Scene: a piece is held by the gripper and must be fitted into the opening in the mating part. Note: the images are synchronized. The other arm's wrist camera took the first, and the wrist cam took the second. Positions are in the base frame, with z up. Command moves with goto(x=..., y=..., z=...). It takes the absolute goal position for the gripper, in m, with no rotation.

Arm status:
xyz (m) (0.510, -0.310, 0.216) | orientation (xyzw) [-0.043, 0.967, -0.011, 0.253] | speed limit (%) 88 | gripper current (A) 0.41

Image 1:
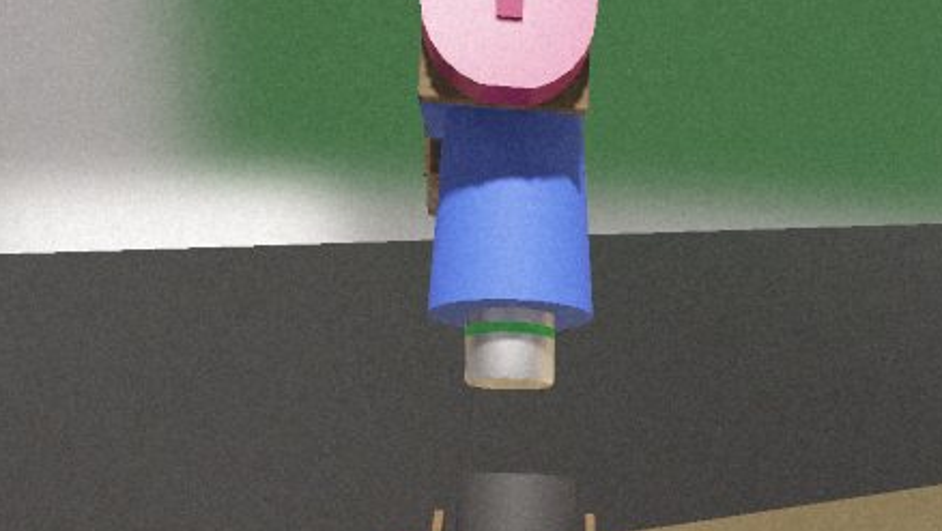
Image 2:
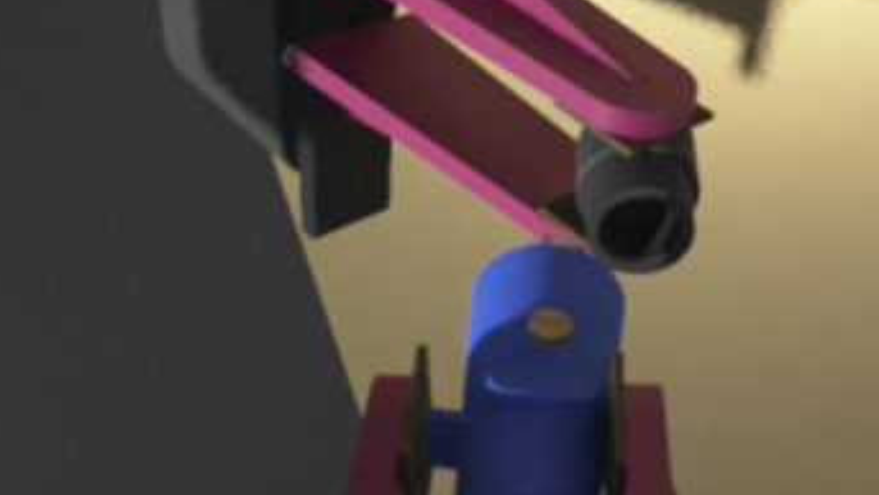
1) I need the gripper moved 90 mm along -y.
goto(x=0.510, y=-0.400, z=0.216)
